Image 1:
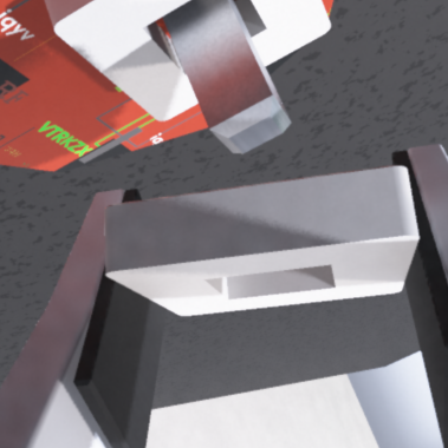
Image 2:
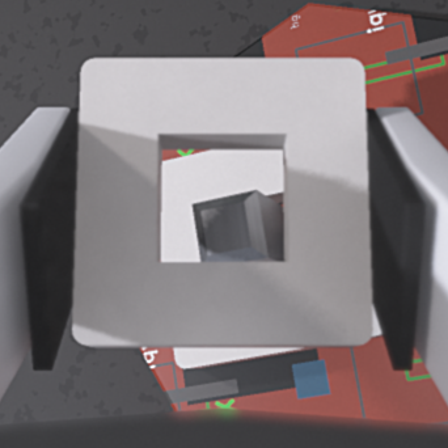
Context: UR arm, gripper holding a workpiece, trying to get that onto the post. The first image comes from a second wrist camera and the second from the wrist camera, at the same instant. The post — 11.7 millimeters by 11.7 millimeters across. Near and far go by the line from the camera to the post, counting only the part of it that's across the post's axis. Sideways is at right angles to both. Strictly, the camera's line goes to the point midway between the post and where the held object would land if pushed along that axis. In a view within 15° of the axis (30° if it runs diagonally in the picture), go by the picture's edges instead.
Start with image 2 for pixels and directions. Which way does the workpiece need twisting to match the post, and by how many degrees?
Counterclockwise, 9°
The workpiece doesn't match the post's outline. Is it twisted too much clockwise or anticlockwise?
clockwise
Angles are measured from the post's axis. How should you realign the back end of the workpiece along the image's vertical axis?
Tilt it down
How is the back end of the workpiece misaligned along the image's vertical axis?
Tilted up
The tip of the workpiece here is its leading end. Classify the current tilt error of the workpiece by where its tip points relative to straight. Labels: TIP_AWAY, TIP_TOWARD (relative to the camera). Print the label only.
TIP_AWAY
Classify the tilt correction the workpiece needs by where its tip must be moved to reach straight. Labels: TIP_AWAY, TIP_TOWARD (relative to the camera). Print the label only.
TIP_TOWARD
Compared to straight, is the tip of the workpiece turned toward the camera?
No
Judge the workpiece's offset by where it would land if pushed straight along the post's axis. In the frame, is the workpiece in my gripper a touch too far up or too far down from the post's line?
up
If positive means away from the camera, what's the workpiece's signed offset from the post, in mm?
-3.3 mm
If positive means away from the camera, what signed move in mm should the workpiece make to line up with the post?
+3.3 mm
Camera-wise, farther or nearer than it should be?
Nearer
